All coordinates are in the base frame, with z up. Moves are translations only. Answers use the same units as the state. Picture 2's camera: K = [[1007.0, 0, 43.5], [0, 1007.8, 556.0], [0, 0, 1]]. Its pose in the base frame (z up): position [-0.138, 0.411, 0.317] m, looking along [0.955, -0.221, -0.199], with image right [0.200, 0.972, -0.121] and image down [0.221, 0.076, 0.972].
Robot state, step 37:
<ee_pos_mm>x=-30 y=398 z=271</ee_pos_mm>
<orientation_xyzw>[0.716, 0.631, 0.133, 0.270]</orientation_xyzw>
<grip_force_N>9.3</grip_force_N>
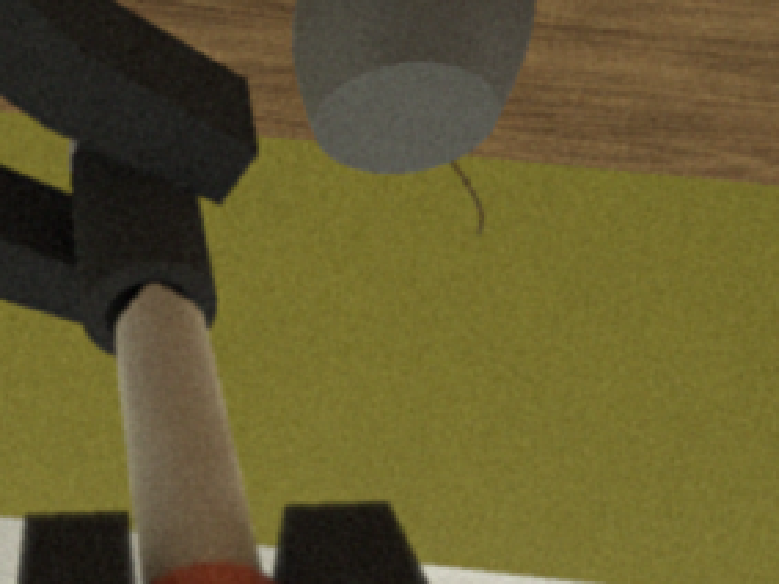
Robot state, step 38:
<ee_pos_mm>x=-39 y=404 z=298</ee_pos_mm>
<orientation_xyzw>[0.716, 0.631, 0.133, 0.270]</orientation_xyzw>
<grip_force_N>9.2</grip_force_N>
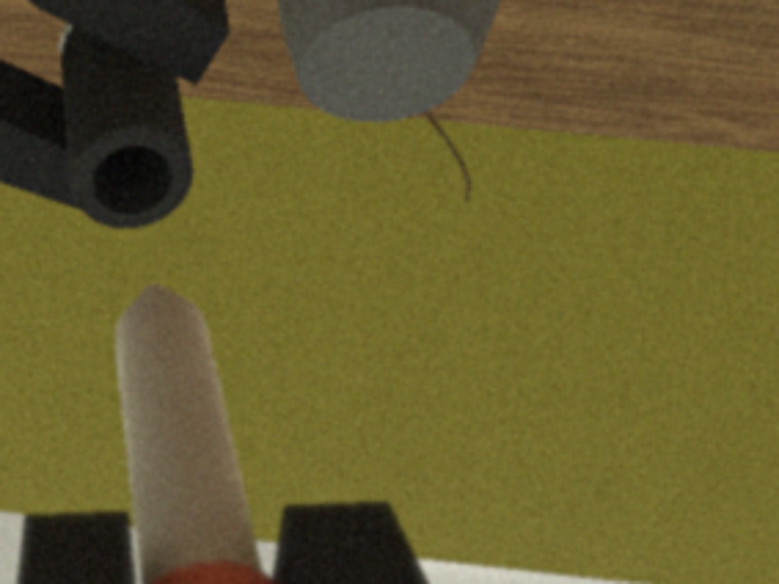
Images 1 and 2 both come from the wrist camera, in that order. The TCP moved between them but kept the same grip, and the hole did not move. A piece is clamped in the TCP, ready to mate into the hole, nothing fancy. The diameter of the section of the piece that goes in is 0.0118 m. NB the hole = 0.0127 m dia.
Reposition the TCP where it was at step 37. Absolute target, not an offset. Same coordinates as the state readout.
x=-30 y=398 z=271

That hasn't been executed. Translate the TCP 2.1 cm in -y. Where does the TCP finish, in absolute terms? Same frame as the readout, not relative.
x=-39 y=383 z=298

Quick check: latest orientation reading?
[0.716, 0.631, 0.133, 0.270]
